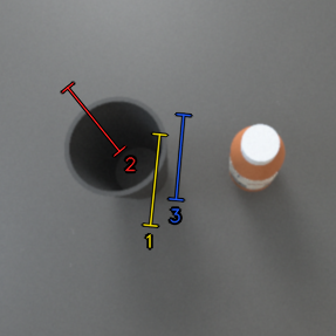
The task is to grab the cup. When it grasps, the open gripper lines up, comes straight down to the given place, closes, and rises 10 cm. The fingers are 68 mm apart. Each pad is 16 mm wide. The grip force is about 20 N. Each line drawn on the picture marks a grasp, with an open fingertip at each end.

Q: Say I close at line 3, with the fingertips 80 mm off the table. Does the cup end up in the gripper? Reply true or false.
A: false
